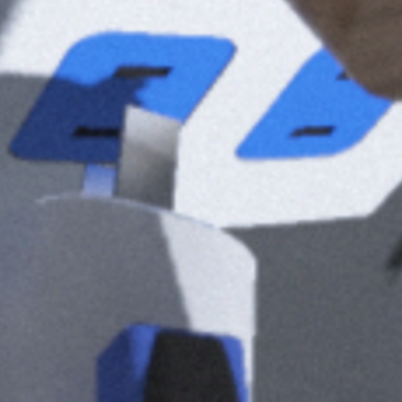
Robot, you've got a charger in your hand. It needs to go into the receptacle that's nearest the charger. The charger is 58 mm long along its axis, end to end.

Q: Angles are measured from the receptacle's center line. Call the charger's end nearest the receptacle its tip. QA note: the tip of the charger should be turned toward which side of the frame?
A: Left

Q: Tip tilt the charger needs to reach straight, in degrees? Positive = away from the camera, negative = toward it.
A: -8°

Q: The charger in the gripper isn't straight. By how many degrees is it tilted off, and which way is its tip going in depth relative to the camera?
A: 8°, tip away from the camera
